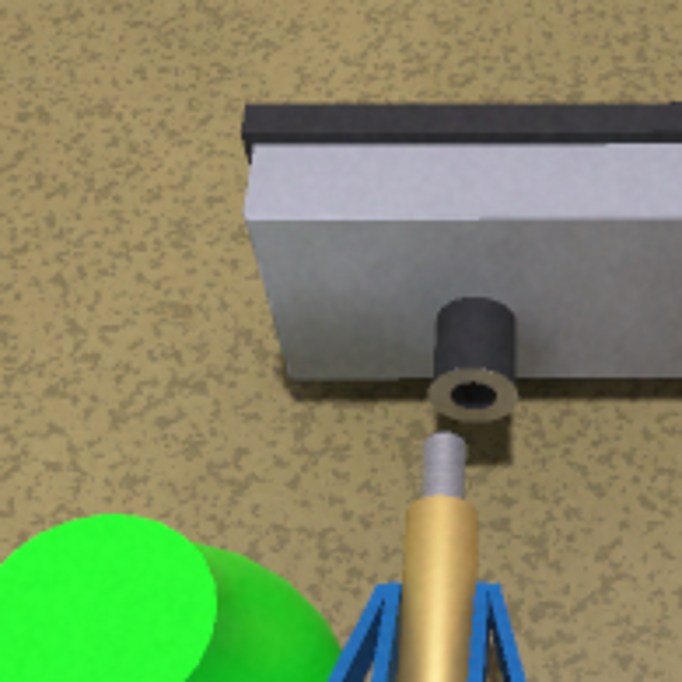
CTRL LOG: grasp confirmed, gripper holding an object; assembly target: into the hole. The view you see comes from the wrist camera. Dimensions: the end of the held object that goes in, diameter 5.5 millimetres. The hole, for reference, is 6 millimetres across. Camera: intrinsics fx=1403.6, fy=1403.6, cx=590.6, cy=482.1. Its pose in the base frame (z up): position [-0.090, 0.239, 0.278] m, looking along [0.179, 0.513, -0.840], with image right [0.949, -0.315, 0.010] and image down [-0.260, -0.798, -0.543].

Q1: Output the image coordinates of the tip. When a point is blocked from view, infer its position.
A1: (444, 440)
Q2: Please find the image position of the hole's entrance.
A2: (473, 395)
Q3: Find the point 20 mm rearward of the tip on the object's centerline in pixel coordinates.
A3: (439, 579)
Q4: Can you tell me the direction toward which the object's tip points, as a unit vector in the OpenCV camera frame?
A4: [-0.03, -0.83, 0.55]
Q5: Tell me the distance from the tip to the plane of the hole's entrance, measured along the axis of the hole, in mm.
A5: 6.7 mm
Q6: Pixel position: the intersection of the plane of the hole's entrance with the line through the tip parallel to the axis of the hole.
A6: (446, 397)
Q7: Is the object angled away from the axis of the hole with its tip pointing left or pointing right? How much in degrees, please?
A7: left, 1°
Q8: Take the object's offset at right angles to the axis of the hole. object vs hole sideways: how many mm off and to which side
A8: 3.4 mm, left
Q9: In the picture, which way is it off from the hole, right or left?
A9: left
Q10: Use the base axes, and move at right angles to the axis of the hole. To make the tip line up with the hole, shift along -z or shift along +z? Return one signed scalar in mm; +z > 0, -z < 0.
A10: 0.3
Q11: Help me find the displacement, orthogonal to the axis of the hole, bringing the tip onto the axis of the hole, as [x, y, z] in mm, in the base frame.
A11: [3.3, -1.0, 0.3]
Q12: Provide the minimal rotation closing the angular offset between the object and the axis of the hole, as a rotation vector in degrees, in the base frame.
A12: [1, 0, -1]
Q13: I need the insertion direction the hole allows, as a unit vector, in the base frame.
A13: [0.30, 0.95, 0.00]
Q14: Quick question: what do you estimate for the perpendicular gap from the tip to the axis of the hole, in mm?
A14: 3.4 mm
